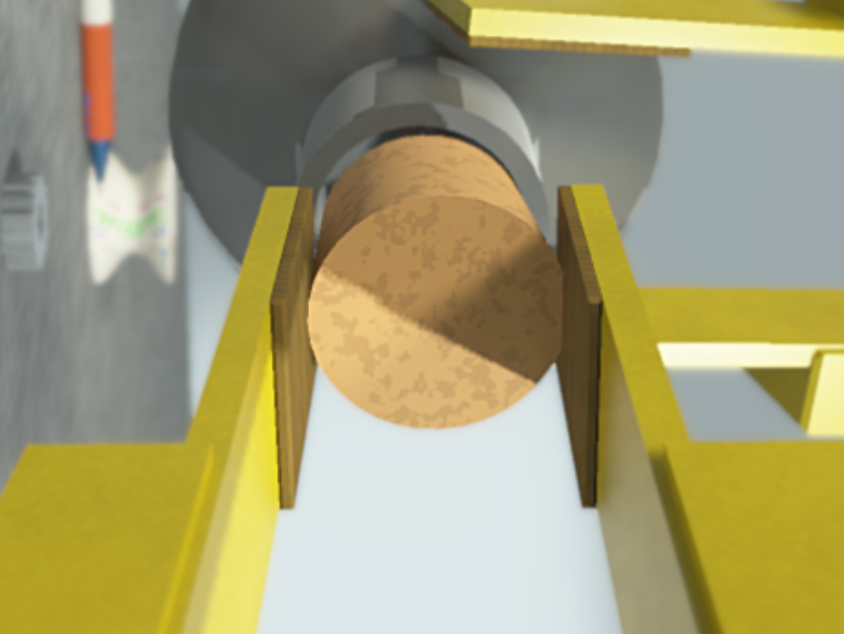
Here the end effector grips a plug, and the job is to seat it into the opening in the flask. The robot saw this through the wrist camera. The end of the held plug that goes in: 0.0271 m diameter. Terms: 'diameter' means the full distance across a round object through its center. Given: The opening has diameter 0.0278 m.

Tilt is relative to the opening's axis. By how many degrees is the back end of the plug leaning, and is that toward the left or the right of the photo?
3.6°, toward the right.
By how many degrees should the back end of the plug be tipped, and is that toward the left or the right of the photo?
3.6°, toward the left.
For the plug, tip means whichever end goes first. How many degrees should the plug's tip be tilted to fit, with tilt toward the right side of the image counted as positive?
3.6°
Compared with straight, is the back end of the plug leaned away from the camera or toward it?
Away from the camera
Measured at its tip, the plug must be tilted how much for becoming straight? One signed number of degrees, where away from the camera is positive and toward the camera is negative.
+2.6°
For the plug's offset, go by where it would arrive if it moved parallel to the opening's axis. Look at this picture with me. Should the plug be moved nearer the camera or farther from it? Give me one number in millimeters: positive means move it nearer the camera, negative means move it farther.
-3.2 mm
